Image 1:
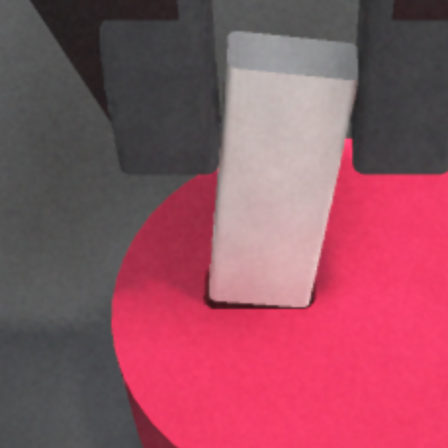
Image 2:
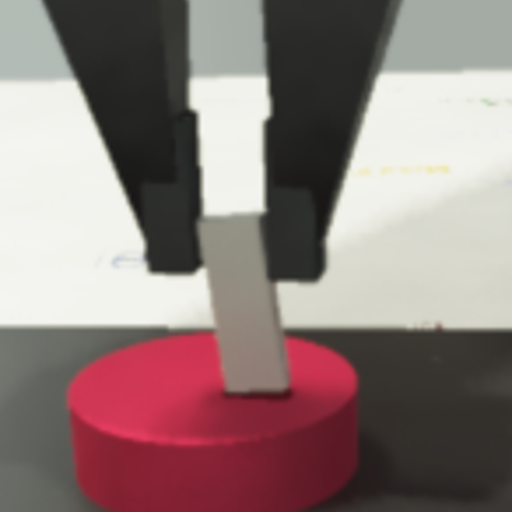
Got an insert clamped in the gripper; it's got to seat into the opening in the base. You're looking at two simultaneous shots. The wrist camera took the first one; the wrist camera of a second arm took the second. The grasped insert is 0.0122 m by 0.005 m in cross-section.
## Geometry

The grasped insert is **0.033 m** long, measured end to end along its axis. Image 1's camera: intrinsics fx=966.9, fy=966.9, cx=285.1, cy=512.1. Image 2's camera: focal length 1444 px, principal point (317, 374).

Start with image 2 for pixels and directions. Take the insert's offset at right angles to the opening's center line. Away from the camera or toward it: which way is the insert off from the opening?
away
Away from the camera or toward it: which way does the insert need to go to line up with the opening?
toward
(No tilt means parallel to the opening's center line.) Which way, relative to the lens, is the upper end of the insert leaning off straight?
Away from the lens
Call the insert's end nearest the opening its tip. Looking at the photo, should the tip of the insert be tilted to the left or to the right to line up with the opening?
To the left.
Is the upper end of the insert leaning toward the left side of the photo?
Yes
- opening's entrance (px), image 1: (259, 286)
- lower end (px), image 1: (259, 287)
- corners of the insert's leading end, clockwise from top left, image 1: (210, 267), (308, 275), (309, 307), (208, 300)
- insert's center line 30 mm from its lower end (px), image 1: (290, 82)
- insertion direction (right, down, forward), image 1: [0.00, 0.44, 0.90]
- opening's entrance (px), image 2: (258, 391)
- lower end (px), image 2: (258, 385)
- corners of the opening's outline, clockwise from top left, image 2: (228, 382), (297, 387), (288, 400), (218, 395)
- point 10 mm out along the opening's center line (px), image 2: (255, 341)
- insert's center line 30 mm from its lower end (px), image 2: (232, 231)
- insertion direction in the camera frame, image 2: [0.03, 0.93, 0.38]
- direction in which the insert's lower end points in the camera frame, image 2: [0.14, 0.93, 0.35]
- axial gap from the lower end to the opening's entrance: 1 mm
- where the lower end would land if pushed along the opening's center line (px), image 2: (258, 390)
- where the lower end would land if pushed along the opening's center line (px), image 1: (259, 292)
